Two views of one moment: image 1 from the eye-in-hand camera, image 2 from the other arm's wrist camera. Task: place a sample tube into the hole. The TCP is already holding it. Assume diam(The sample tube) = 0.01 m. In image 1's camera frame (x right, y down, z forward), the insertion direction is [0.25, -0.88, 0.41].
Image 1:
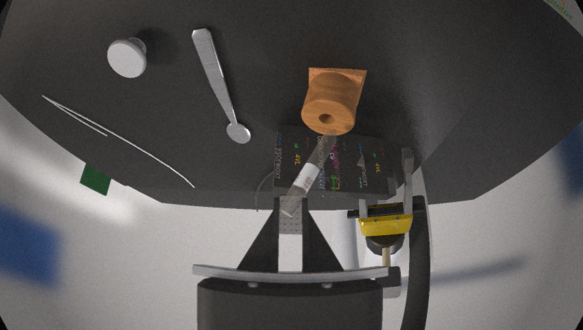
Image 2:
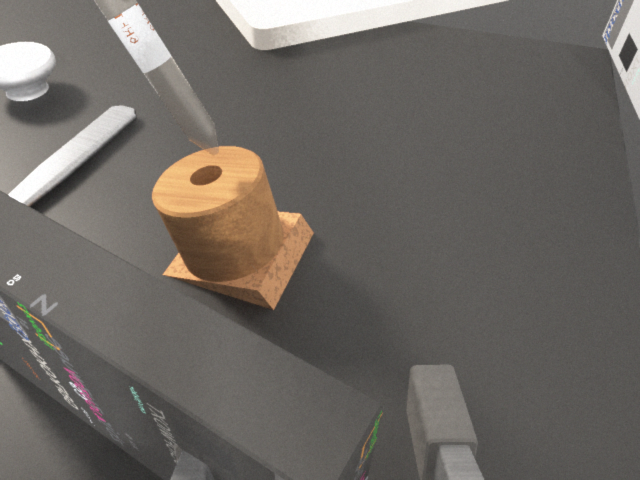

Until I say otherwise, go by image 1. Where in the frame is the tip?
(334, 130)
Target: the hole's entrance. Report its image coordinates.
(326, 119)
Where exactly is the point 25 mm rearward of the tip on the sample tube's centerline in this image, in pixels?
(318, 157)
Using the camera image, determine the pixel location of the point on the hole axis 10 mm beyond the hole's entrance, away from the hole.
(324, 129)
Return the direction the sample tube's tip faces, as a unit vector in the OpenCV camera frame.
[0.51, -0.78, 0.35]
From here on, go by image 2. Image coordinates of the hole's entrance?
(206, 175)
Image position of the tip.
(215, 153)
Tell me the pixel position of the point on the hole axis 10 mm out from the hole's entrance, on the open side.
(196, 151)
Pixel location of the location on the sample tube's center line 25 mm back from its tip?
(173, 89)
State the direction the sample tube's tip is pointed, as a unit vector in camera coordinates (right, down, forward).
[0.44, 0.73, 0.53]
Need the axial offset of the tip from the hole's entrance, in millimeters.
9.3
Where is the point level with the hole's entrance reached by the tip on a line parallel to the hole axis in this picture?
(224, 175)
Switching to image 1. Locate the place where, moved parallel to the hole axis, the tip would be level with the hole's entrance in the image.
(336, 120)
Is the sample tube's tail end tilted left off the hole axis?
yes
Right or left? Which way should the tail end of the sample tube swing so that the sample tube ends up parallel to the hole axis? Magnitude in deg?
16° right
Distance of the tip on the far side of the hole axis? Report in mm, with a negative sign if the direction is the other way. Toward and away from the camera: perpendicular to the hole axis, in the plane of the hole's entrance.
-0.8
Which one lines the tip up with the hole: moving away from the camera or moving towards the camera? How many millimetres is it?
0.8 mm away
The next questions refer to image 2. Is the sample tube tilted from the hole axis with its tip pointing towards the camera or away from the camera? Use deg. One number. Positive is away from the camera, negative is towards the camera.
-11
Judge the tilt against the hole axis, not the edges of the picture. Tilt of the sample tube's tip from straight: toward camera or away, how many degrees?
Toward, 11°
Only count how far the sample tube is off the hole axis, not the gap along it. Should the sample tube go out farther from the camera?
Yes
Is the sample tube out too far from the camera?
No
